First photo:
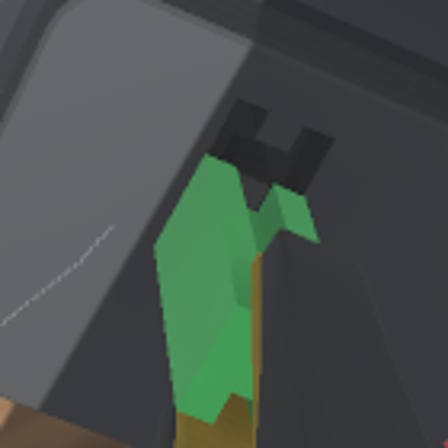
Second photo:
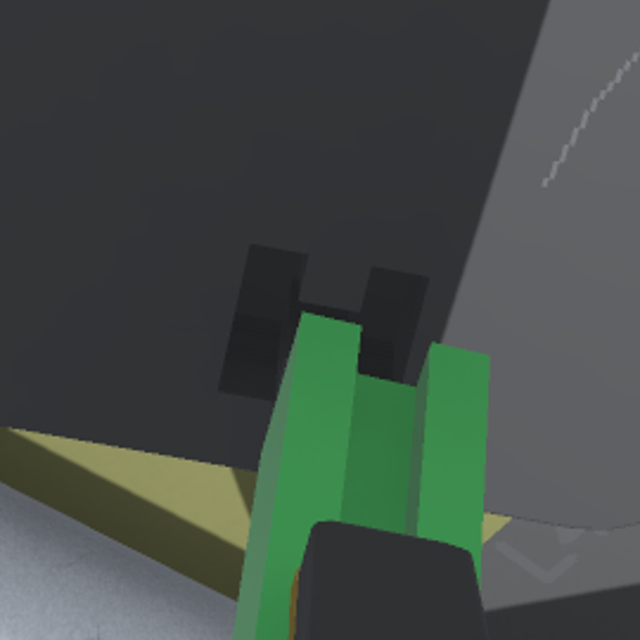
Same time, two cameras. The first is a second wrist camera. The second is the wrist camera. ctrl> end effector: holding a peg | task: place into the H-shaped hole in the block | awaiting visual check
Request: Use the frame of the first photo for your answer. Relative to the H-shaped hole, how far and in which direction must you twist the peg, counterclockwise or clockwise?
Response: Twist it 2° counterclockwise.
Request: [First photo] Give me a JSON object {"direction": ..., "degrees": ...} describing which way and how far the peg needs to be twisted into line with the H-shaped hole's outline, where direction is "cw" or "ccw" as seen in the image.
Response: {"direction": "ccw", "degrees": 2}
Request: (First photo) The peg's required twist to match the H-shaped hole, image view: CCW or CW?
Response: CCW
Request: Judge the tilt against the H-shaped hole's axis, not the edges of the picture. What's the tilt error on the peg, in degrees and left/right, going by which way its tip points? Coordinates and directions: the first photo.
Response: 4° left
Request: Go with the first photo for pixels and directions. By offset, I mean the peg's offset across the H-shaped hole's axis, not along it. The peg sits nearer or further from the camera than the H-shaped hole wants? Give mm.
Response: Further, 0.9 mm.
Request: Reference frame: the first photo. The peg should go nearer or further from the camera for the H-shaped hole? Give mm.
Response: Nearer, 0.9 mm.
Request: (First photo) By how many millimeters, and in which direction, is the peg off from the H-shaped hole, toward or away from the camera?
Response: 0.9 mm away from the camera
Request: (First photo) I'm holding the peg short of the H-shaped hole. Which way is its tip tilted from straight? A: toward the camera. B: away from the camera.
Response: B
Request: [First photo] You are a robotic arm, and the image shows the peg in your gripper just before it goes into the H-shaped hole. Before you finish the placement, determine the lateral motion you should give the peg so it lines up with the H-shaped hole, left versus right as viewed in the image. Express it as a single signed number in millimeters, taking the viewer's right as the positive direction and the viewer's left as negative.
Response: +4.1 mm
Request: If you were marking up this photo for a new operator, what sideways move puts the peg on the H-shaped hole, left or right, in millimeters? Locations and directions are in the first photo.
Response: Right, 4.1 mm
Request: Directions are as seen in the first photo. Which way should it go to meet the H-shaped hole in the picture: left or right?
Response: Right
